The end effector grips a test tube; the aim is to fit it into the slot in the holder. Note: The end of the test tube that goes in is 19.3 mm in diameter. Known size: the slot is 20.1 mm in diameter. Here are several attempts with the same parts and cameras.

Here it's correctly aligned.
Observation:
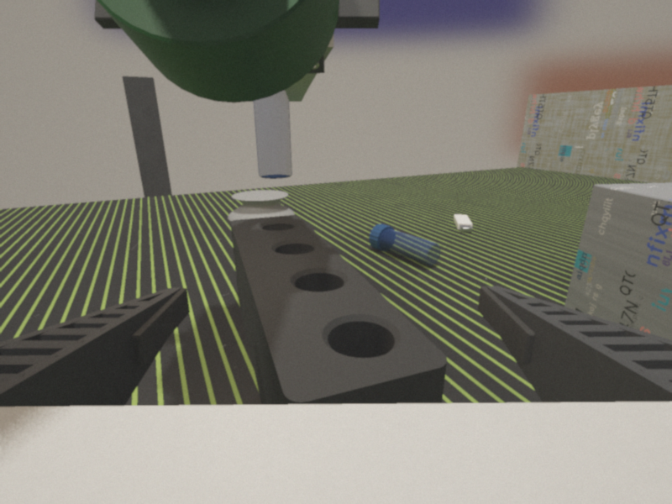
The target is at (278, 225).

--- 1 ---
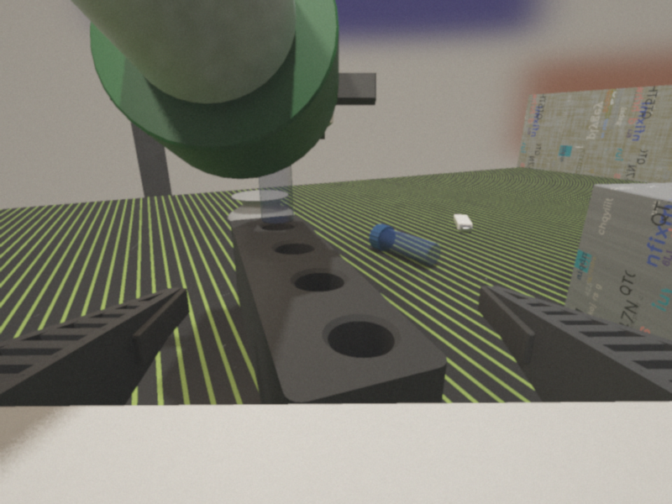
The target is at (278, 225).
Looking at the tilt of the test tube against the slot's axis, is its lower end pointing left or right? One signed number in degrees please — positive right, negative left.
0
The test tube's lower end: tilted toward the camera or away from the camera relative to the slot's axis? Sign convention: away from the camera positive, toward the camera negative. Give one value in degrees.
0
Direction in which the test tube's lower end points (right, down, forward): [0.00, 0.94, 0.34]
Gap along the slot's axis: 3 mm

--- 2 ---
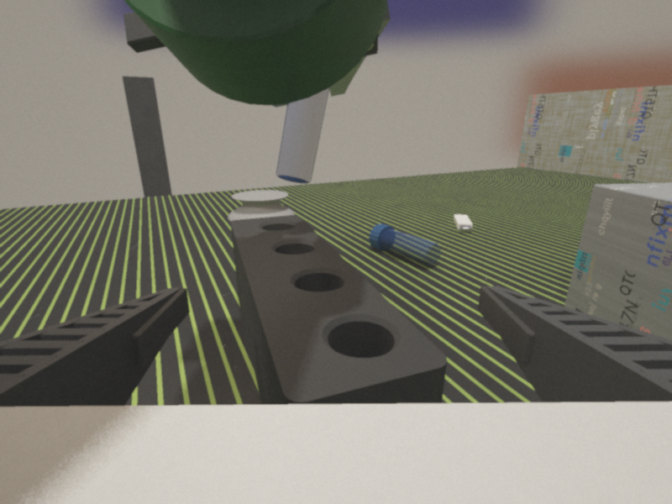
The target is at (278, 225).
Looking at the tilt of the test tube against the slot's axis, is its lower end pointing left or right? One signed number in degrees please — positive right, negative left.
-13
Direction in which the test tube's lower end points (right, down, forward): [-0.22, 0.92, 0.33]
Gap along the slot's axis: 30 mm
